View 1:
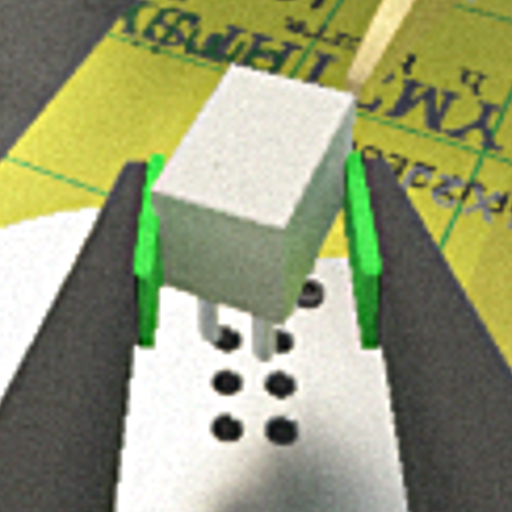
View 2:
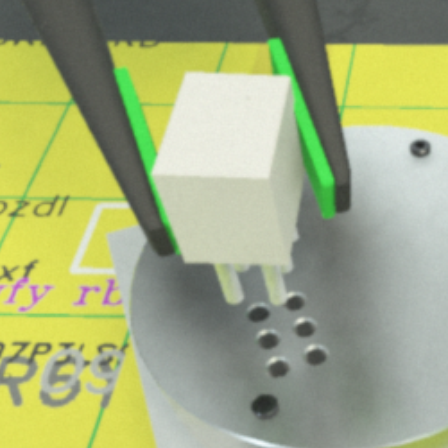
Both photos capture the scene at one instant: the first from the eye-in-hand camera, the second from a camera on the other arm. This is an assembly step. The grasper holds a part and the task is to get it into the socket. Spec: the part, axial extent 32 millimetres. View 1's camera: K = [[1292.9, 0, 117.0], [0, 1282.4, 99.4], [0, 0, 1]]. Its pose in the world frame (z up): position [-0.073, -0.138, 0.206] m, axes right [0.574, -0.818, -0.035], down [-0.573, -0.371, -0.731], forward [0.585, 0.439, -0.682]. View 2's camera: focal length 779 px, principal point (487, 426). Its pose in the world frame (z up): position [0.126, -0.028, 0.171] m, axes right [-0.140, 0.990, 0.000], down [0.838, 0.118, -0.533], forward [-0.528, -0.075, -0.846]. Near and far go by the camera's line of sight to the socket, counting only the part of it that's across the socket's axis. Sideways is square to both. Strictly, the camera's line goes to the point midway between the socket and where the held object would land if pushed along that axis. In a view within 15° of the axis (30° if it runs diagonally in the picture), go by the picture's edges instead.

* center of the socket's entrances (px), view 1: (253, 382)
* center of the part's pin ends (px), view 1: (258, 301)
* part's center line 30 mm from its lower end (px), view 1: (256, 149)
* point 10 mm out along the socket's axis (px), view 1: (256, 343)
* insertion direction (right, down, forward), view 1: [0.03, 0.73, 0.68]
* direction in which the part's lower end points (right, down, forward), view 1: [0.08, 0.74, 0.67]
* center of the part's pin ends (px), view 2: (263, 266)
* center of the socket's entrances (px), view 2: (286, 333)
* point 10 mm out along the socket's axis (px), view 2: (275, 301)
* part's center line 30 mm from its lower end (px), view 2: (227, 130)
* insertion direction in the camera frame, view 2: [0.00, 0.53, 0.85]
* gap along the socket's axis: 20.0 mm
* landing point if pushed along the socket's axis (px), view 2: (286, 333)
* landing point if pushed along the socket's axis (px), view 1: (253, 383)
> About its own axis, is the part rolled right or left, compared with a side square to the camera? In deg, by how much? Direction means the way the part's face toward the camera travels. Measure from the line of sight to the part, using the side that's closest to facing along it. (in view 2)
left, 19°
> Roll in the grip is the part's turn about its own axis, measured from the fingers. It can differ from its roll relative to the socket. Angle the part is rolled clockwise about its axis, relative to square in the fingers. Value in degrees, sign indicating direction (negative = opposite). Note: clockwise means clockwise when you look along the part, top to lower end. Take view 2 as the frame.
23
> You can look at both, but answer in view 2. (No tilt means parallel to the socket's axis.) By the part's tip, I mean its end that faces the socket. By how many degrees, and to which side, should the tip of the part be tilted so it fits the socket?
3° to the right
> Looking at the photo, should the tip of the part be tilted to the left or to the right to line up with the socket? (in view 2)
To the right.
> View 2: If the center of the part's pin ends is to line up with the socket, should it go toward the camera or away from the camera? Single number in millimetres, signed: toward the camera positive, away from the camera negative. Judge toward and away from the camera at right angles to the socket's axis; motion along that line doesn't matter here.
0.1
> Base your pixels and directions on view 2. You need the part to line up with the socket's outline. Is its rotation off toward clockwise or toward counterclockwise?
It's off toward clockwise.
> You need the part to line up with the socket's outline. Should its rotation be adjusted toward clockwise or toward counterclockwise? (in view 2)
It should be adjusted toward counterclockwise.
